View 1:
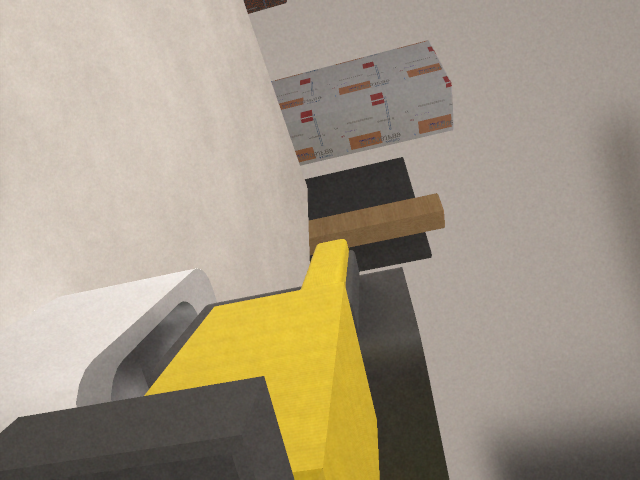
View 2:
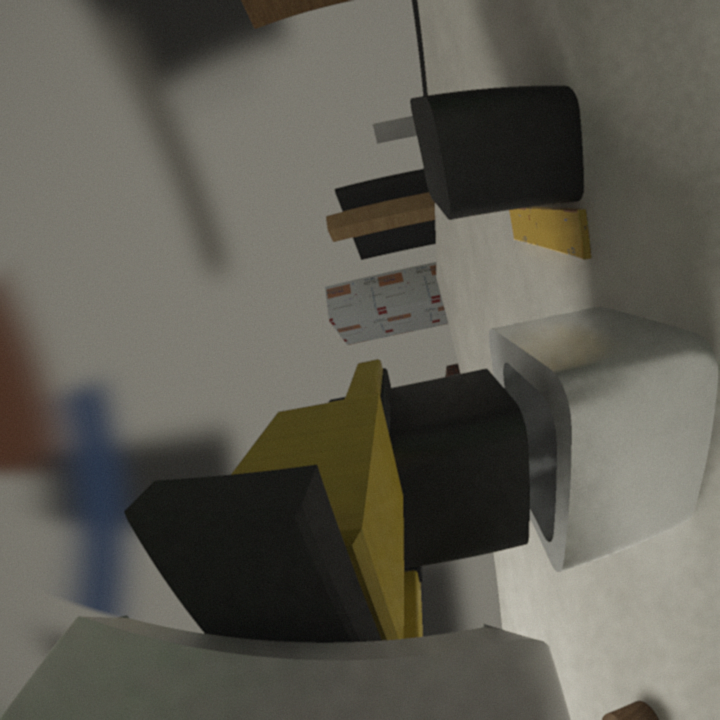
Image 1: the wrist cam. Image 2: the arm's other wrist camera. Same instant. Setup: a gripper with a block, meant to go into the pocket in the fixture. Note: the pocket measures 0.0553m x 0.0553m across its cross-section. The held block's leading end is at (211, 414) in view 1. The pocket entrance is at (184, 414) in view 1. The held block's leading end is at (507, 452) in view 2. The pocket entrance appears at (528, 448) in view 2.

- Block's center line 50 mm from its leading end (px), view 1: (385, 387)
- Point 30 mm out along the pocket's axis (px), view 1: (284, 398)
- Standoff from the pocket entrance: 8.3 mm
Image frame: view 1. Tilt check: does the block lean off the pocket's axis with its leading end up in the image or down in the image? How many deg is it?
0 degrees
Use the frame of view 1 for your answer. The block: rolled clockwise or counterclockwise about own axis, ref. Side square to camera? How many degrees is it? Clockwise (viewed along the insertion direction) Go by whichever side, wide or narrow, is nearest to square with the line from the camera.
Counterclockwise, 32 degrees
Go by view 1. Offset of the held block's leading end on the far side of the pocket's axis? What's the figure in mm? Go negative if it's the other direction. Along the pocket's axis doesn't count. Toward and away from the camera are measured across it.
-0.2
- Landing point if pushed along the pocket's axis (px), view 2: (528, 447)
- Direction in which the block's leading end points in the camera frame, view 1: [-0.97, 0.20, 0.14]
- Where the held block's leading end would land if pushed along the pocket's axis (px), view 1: (184, 419)
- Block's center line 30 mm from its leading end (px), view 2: (424, 469)
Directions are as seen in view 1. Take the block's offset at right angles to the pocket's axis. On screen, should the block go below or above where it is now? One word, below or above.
above
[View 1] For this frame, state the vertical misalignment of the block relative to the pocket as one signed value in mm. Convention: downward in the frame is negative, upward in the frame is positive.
-1.2 mm
